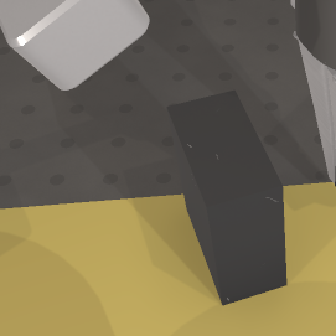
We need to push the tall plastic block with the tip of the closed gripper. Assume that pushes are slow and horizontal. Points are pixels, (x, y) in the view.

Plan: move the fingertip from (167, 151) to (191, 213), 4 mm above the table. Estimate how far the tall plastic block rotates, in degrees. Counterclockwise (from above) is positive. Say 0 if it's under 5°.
14
